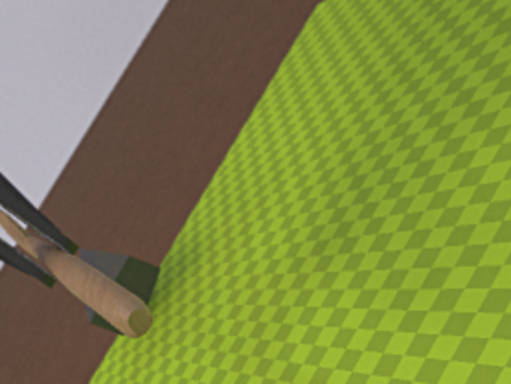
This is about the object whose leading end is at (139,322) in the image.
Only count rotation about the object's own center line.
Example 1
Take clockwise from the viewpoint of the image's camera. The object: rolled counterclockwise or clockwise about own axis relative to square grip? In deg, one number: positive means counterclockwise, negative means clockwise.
-12

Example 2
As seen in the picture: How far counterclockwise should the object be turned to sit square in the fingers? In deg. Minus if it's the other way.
+12

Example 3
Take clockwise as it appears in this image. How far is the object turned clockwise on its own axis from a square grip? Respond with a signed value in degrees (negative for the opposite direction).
+12

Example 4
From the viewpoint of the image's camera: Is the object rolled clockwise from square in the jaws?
yes
